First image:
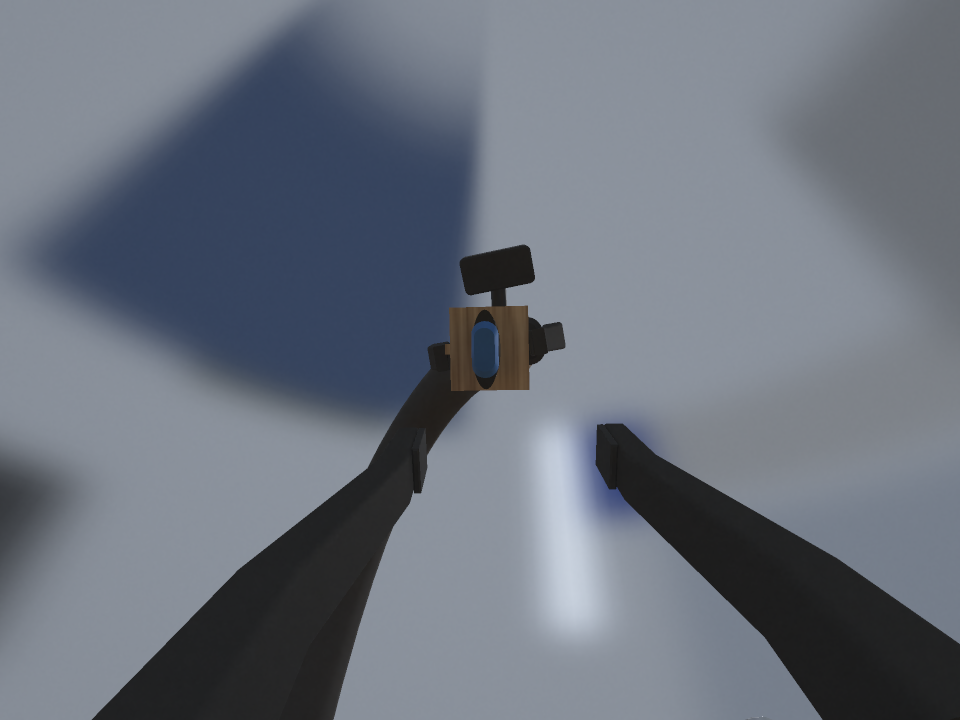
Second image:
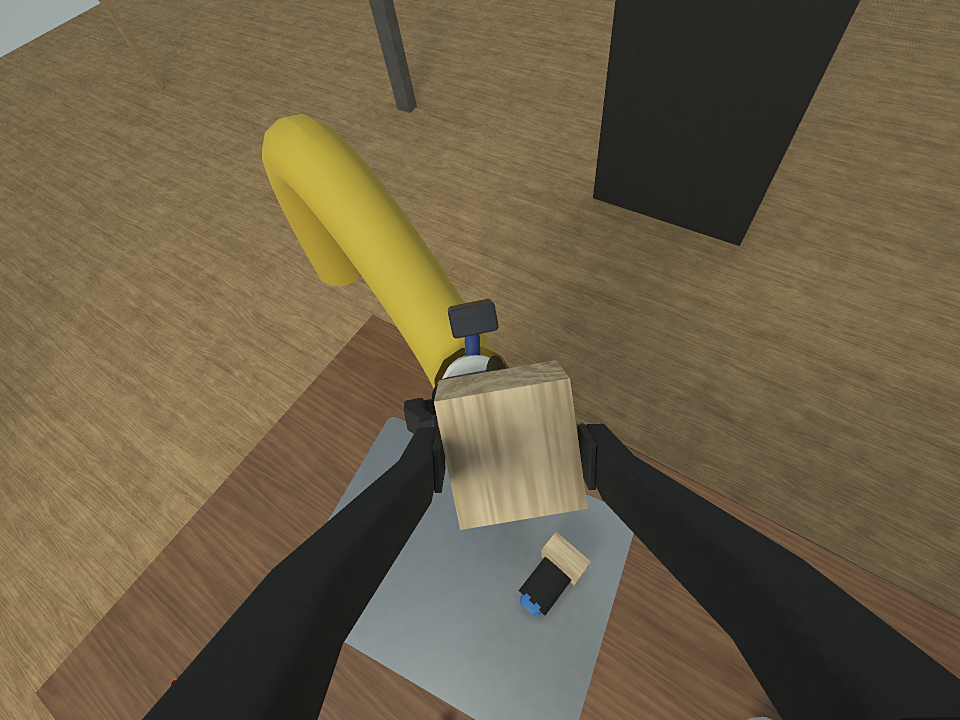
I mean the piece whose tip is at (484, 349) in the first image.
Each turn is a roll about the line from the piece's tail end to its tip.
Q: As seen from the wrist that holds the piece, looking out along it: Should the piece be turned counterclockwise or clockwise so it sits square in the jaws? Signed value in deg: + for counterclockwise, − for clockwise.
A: -9

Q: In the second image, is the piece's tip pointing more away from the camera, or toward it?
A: away

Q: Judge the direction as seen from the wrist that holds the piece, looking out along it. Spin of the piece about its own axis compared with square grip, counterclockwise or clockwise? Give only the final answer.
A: counterclockwise
